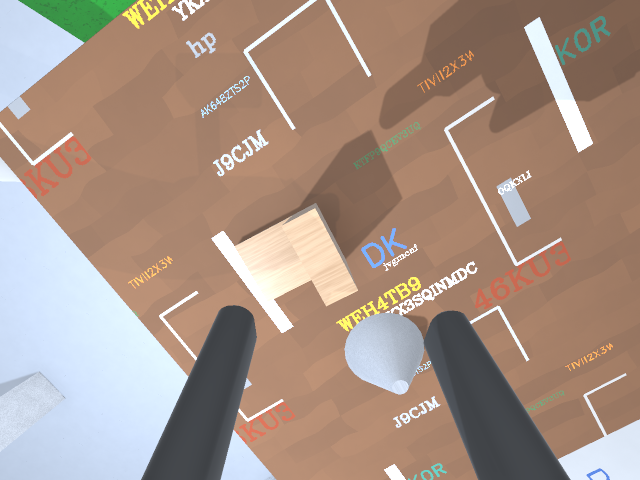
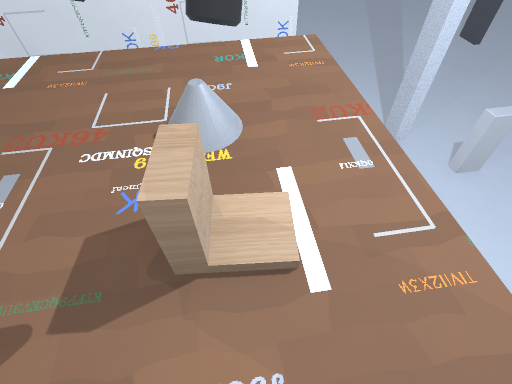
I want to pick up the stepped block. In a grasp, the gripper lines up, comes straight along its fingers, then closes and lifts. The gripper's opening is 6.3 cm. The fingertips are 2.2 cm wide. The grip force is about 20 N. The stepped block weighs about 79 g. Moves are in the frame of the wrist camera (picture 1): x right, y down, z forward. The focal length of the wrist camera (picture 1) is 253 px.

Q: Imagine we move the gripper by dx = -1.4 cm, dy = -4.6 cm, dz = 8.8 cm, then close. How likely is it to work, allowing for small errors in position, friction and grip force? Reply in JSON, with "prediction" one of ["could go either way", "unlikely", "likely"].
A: {"prediction": "likely"}

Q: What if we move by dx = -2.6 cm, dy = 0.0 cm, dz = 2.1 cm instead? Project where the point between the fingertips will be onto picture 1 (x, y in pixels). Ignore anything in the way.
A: (280, 310)

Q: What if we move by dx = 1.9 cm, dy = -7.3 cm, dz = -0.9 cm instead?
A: (401, 118)

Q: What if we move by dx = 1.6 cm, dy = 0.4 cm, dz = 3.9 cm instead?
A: (366, 308)

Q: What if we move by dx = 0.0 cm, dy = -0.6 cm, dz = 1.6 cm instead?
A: (338, 299)
